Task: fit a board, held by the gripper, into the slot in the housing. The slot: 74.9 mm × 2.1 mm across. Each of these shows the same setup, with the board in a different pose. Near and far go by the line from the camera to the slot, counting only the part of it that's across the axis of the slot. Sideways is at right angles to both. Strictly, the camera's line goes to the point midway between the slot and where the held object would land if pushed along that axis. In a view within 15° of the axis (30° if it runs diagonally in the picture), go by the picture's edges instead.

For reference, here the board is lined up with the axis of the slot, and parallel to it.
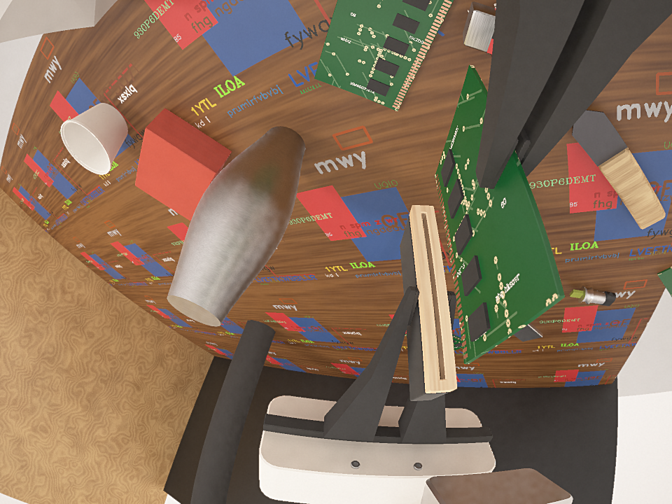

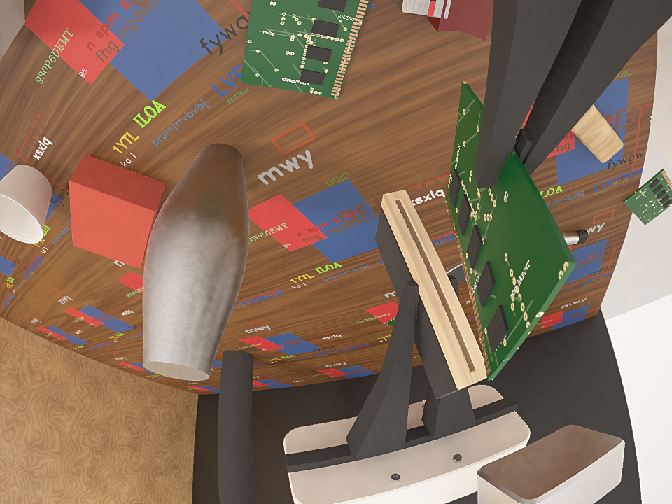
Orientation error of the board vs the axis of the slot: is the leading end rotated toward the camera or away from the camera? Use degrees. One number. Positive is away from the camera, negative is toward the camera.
-6
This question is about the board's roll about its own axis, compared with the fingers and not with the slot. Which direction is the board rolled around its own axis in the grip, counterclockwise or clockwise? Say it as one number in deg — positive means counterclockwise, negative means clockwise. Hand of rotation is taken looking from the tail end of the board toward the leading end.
-1
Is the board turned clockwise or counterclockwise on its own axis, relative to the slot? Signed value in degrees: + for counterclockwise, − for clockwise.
-17
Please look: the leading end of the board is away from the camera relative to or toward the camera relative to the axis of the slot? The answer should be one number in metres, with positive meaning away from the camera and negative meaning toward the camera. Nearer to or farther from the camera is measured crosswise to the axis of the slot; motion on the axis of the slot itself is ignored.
0.000
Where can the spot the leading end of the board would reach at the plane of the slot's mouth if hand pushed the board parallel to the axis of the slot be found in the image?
x=455, y=291
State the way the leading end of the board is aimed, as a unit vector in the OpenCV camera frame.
[0.07, 0.67, 0.74]
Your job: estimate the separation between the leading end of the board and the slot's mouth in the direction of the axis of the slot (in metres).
0.013

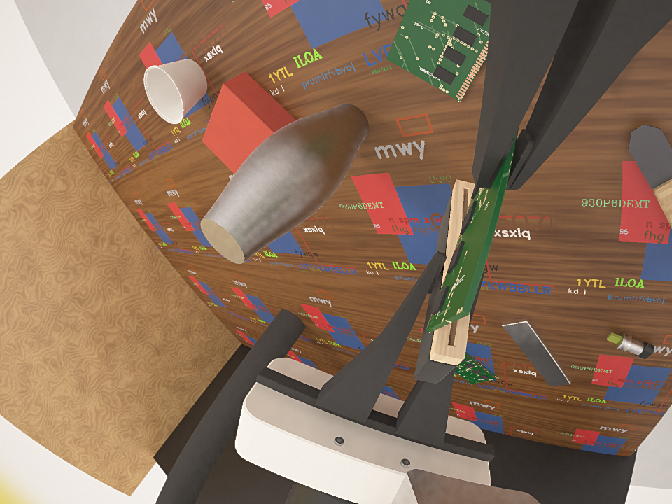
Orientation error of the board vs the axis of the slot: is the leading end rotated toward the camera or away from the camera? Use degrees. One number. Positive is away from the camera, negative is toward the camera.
18
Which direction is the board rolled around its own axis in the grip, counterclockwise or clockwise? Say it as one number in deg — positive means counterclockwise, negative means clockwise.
-23
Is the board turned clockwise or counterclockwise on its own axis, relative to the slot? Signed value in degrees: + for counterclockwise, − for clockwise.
-9
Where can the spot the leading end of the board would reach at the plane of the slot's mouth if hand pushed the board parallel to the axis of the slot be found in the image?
x=453, y=252
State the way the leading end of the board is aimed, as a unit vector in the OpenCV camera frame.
[0.10, 0.30, 0.95]
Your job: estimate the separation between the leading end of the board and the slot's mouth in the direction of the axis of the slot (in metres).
0.012

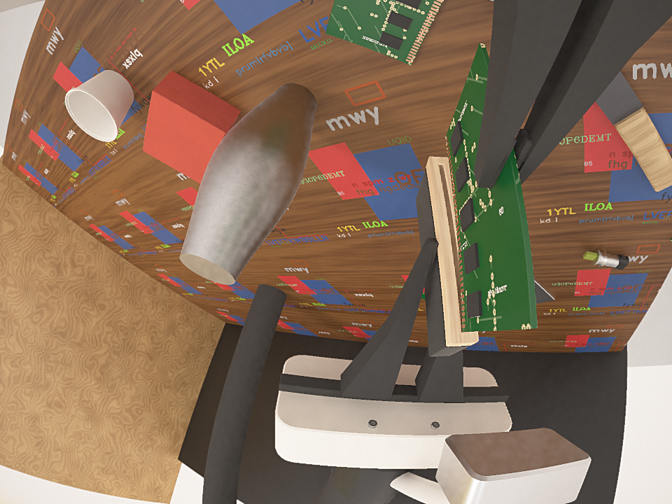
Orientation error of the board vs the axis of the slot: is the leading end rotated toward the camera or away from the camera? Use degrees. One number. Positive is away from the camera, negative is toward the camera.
11
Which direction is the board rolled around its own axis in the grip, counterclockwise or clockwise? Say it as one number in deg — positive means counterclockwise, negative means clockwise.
1
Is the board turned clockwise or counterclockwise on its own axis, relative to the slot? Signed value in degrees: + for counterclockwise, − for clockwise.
0
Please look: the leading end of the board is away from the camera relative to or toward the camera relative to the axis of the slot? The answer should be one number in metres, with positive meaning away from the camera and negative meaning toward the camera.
-0.003
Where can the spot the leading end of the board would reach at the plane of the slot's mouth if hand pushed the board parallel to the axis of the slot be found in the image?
x=448, y=243
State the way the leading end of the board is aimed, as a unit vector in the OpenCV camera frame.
[0.06, 0.24, 0.97]
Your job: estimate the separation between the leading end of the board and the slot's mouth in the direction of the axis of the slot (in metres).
0.014

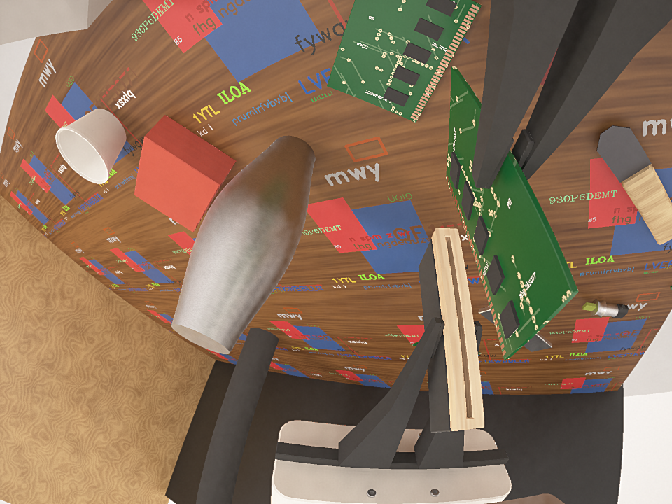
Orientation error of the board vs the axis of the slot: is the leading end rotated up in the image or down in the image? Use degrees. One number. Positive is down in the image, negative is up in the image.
1
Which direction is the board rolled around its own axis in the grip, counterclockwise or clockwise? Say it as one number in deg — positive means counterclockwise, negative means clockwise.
7
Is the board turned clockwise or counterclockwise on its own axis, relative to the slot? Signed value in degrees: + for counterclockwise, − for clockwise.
7
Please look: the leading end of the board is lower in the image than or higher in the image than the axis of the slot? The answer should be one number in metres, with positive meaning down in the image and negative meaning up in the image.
-0.015
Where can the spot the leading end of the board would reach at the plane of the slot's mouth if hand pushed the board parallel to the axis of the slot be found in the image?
x=457, y=283
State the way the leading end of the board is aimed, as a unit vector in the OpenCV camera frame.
[0.18, 0.51, 0.84]
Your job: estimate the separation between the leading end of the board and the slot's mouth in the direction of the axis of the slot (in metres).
0.021

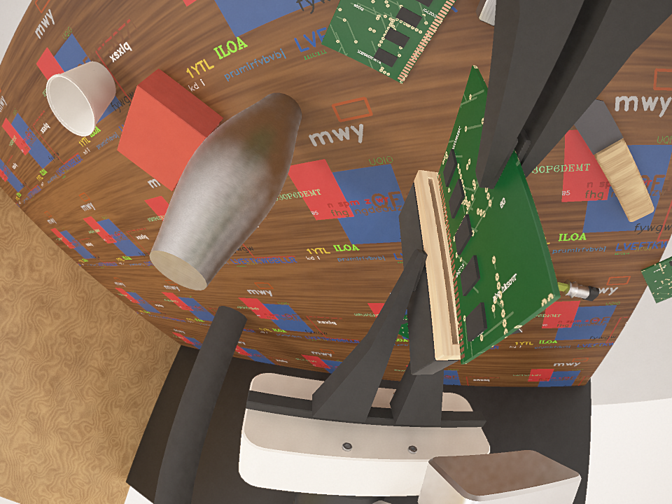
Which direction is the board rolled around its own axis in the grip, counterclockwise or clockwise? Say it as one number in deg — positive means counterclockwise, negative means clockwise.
-2
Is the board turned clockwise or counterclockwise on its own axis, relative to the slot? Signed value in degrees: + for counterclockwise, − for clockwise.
-2
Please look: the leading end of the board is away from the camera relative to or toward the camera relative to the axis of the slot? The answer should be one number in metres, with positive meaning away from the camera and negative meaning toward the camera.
-0.010
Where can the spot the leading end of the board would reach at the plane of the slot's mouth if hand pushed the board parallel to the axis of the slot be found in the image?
x=439, y=273
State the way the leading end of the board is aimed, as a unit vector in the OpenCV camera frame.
[-0.02, 0.51, 0.86]
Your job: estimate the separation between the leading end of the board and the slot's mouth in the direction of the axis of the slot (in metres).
0.012

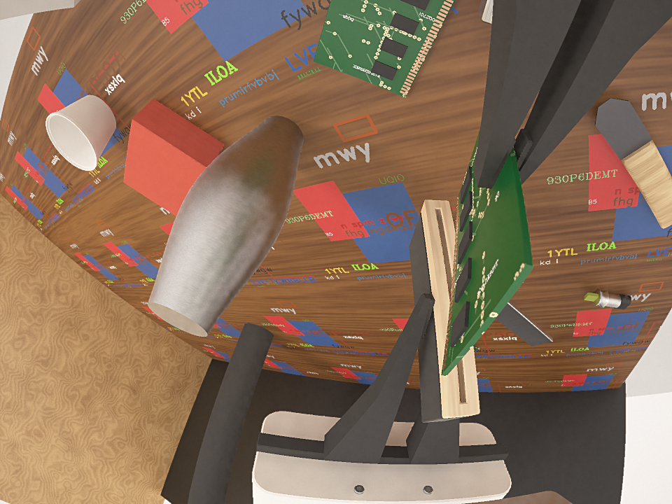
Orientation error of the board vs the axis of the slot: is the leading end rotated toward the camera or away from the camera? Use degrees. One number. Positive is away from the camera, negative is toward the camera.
-7
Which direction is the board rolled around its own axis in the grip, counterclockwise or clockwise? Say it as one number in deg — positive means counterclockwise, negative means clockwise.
-15
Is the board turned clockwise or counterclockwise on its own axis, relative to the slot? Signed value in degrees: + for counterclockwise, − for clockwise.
-15
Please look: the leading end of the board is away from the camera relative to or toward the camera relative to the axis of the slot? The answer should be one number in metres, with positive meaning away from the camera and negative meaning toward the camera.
0.004
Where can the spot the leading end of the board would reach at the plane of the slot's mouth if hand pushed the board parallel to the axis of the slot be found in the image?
x=448, y=281
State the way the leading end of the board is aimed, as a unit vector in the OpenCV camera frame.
[-0.03, 0.63, 0.78]
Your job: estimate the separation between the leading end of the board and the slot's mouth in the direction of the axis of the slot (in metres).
0.007

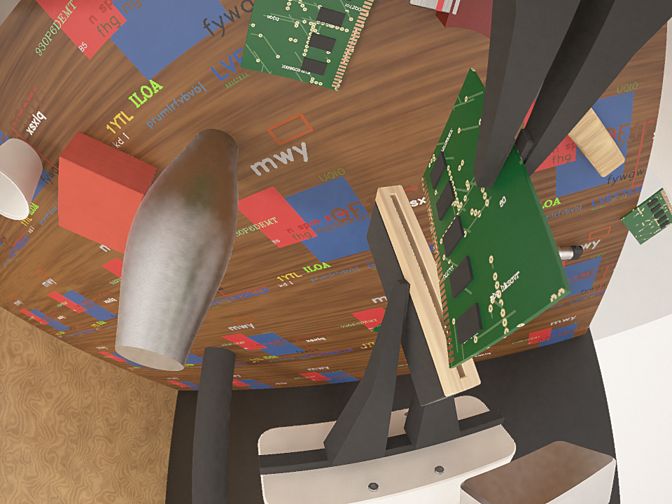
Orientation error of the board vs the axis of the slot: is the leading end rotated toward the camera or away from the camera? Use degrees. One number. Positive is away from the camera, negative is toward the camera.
-3
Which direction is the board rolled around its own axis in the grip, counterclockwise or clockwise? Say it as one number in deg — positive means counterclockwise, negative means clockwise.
0
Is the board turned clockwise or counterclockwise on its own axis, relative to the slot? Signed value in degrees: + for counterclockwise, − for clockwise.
-14
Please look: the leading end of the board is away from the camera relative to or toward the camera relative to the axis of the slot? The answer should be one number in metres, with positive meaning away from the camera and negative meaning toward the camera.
0.003
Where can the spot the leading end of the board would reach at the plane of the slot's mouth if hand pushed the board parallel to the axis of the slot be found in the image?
x=431, y=270
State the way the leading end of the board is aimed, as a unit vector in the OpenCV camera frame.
[-0.14, 0.54, 0.83]
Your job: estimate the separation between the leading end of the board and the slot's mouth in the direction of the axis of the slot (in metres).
0.007
